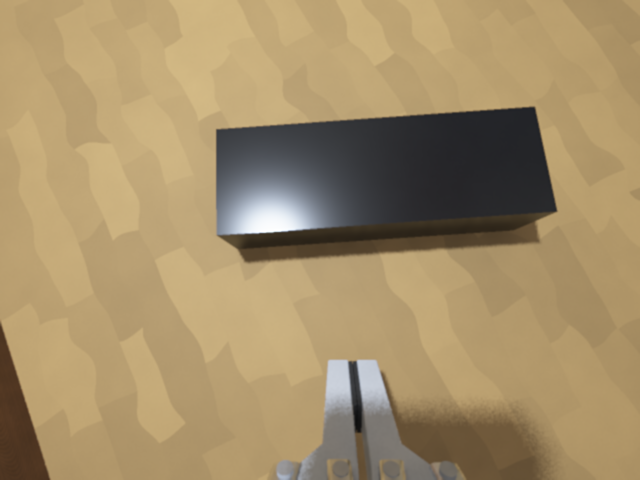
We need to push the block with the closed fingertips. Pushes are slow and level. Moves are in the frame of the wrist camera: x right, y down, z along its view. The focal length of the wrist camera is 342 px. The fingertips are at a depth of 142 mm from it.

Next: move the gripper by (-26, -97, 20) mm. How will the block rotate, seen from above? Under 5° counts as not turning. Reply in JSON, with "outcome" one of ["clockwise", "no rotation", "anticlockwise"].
{"outcome": "clockwise"}

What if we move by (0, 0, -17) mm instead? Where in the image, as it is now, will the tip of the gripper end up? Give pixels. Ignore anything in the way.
(356, 392)

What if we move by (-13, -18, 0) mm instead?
(321, 329)

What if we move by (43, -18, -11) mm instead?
(467, 337)

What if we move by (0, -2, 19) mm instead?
(348, 352)
